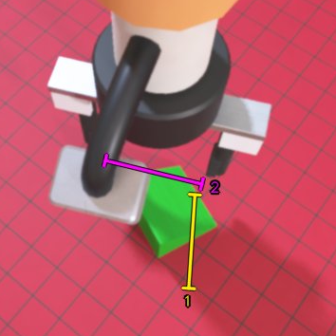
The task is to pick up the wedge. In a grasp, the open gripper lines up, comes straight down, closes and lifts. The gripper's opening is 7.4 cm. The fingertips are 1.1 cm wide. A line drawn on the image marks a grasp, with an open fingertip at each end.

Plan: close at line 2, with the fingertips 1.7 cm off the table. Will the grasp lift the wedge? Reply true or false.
false
